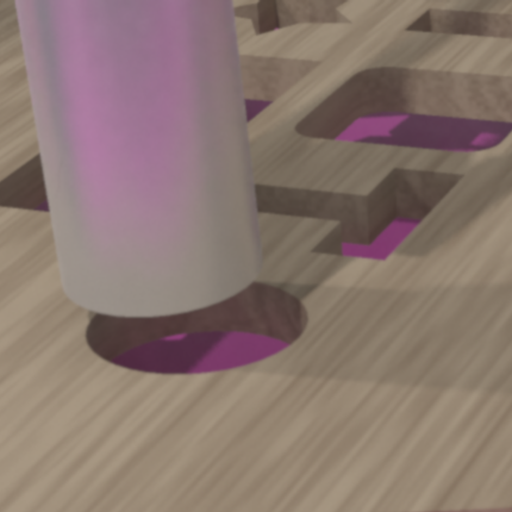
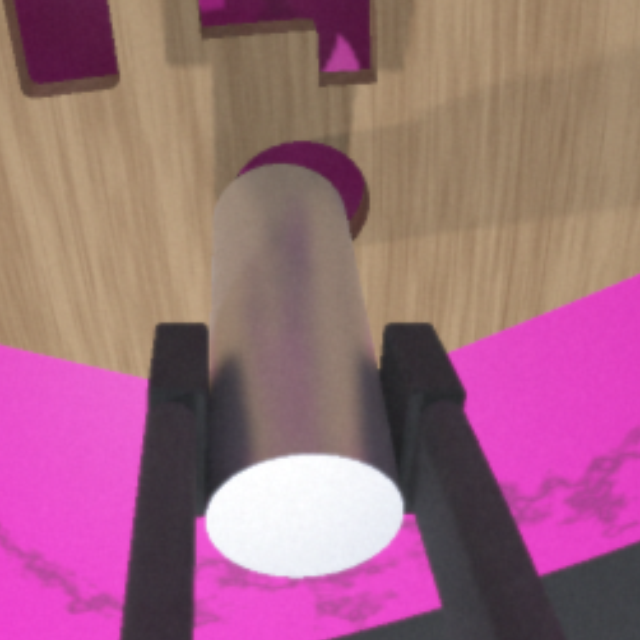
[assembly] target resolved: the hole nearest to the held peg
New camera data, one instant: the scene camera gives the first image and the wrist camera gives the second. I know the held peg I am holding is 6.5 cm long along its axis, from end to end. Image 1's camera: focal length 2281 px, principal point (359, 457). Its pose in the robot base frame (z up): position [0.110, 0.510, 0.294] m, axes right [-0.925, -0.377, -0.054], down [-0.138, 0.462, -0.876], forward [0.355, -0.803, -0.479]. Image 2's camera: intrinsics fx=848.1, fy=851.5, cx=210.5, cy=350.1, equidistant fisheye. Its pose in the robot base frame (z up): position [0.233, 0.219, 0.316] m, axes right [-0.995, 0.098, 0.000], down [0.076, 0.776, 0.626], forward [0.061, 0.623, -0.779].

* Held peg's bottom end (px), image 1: (162, 271)
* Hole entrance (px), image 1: (197, 324)
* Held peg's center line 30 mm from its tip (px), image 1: (128, 25)
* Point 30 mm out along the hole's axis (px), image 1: (173, 80)
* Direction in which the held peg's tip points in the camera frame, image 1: [0.08, 0.86, 0.50]
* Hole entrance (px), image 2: (299, 205)
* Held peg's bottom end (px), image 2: (279, 222)
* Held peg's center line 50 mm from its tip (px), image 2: (298, 428)
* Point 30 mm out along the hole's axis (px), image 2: (316, 300)
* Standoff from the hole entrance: 6 mm
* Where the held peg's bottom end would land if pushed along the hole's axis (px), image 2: (277, 205)
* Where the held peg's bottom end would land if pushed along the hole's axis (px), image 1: (167, 319)
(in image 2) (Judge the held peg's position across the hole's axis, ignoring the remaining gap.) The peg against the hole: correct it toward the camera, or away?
away
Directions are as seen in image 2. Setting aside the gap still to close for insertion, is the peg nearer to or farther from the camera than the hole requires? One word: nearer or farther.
nearer
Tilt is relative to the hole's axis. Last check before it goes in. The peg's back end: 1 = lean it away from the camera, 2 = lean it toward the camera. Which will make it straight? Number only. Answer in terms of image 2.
2
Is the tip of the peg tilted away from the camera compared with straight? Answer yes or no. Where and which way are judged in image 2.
no
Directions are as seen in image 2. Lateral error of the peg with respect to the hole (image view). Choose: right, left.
Left
